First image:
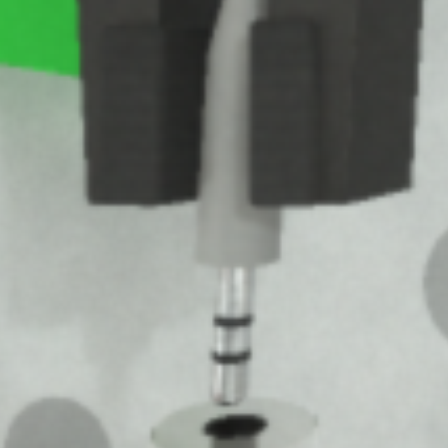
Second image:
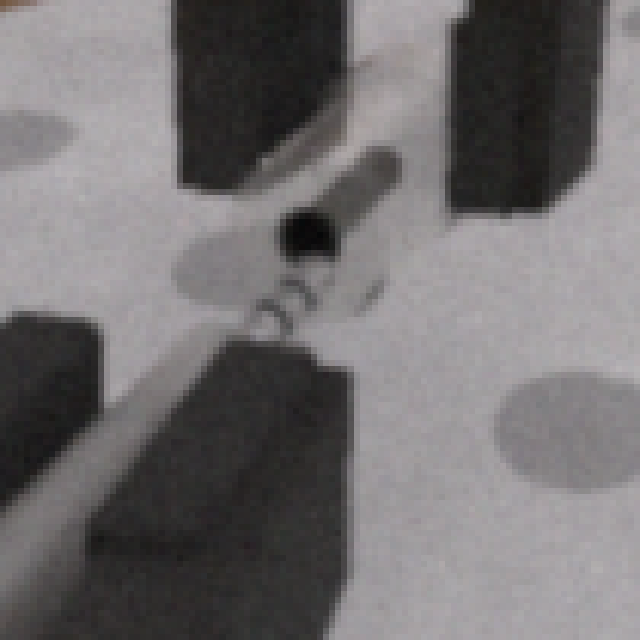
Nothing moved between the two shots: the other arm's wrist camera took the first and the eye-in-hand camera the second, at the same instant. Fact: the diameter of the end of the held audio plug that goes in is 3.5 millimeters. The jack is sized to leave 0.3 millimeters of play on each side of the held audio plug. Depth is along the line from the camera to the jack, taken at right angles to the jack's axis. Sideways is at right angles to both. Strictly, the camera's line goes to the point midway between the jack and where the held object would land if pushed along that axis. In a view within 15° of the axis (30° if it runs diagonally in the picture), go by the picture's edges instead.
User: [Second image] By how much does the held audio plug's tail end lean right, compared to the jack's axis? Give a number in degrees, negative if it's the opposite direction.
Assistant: 0
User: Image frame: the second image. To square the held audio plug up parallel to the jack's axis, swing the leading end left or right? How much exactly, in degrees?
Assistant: 0°
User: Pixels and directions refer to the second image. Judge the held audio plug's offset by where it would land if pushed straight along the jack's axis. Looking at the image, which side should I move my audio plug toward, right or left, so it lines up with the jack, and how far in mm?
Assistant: Left, 2.4 mm
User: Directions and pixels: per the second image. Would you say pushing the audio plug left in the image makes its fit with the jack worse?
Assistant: No
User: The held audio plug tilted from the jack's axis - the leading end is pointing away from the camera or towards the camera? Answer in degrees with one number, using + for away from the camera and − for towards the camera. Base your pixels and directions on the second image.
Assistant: 0
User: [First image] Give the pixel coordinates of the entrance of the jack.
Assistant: (235, 426)
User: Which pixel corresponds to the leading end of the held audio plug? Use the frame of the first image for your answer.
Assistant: (228, 400)
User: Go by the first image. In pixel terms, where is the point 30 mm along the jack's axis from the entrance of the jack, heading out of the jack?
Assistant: (255, 115)
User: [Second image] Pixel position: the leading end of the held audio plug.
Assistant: (319, 271)
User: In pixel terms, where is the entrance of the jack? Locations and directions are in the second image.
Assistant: (308, 240)
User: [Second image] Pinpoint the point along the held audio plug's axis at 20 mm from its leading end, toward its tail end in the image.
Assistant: (175, 425)
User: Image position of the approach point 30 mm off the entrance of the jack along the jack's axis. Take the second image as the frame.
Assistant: (68, 481)
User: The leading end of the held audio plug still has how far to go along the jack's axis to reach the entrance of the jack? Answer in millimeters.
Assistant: 1.7 mm
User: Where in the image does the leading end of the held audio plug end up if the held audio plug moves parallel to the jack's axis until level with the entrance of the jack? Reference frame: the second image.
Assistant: (329, 261)
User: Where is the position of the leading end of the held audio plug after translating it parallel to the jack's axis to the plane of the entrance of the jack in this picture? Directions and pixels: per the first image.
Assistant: (227, 417)
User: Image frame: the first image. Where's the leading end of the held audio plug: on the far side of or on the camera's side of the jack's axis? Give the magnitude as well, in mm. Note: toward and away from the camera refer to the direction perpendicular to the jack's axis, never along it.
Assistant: 2.3 mm to the far side
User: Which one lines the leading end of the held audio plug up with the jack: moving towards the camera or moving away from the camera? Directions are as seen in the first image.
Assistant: Towards
